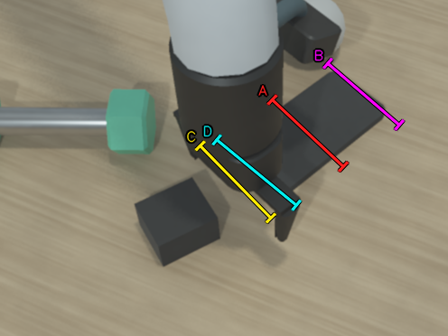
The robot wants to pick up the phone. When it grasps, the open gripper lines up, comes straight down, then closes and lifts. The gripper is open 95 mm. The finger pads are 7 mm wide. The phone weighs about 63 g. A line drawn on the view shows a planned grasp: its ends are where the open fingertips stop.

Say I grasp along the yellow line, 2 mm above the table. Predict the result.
The fingers miss it, and close on air.
